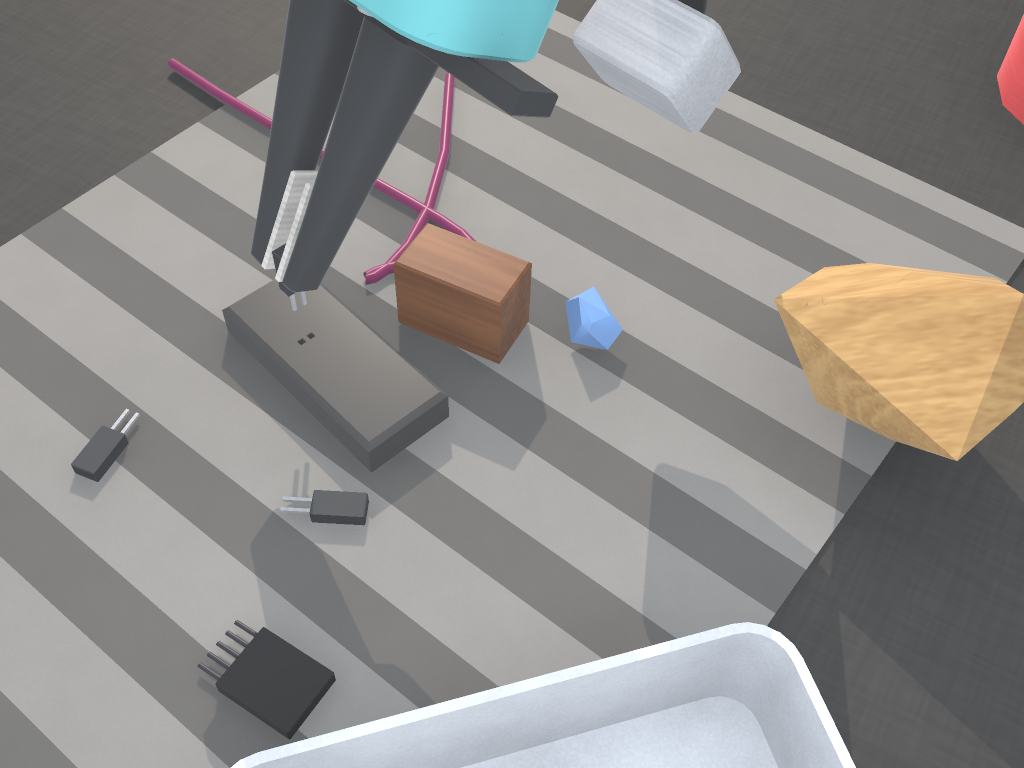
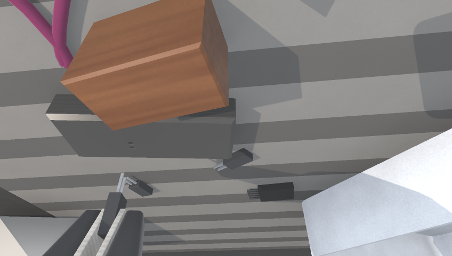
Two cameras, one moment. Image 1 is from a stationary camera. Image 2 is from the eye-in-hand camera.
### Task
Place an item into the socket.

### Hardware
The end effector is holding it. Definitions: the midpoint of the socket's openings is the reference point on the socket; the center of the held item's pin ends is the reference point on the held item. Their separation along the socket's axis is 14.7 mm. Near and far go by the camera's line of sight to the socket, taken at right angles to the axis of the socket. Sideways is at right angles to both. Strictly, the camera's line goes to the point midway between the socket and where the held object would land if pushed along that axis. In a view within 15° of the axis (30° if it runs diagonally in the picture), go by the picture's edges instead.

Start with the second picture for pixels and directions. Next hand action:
It's lined up and straight, so guide it straight in.
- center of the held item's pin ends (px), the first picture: (299, 306)
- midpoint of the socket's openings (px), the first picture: (306, 338)
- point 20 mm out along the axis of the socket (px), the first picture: (297, 294)
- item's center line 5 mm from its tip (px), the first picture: (297, 295)
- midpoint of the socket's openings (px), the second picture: (131, 145)
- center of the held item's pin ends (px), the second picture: (123, 175)
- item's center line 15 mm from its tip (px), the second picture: (114, 212)
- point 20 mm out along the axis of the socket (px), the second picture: (120, 188)
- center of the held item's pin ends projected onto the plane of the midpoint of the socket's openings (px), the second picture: (131, 145)
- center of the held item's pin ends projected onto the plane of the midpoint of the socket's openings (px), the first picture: (305, 338)
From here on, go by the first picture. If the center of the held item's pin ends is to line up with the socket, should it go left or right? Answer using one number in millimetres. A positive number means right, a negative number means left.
0.1
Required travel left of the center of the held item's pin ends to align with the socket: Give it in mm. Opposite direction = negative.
-0.1
